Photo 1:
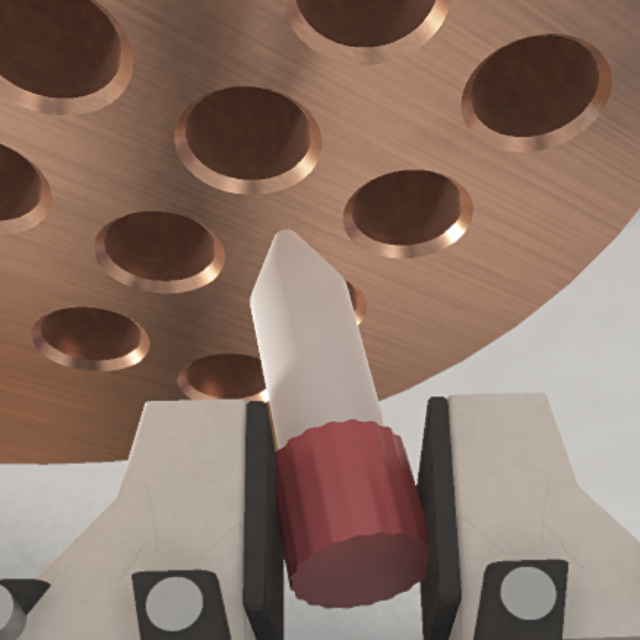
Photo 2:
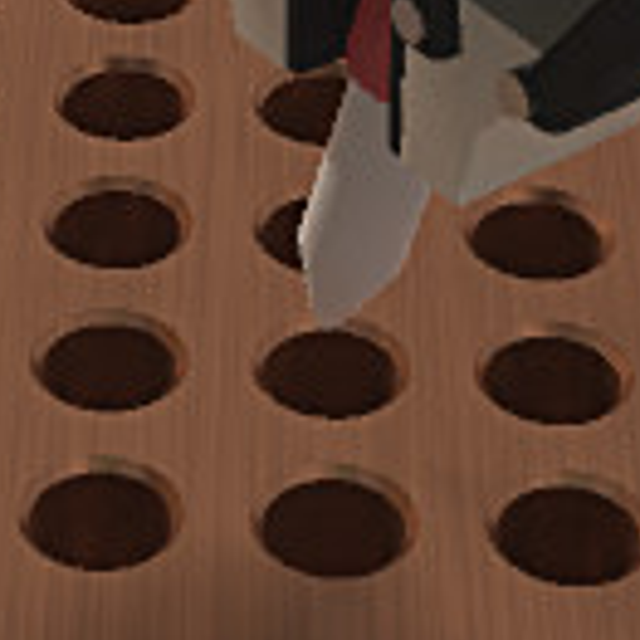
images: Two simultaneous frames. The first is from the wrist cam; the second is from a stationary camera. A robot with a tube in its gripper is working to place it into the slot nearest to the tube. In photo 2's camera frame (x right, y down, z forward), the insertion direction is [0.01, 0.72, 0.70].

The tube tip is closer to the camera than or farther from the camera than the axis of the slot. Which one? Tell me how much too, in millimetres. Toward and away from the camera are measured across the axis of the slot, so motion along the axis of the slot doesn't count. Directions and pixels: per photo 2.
5.7 mm closer

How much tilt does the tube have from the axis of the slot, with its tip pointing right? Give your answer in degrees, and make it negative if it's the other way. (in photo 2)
-11

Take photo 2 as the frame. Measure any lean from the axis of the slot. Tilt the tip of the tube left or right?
Right

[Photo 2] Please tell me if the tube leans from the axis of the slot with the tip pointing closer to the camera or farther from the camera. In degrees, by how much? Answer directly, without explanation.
1 degree farther
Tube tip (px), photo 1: [285, 238]
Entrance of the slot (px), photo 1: [249, 143]
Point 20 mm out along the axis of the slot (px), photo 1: [251, 274]
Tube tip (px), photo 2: [326, 319]
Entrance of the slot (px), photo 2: [330, 365]
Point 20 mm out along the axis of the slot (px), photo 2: [341, 226]
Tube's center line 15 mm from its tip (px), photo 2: [362, 216]
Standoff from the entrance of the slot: 11.5 mm
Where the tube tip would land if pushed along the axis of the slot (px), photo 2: [320, 398]
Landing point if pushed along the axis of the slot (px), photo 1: [282, 167]
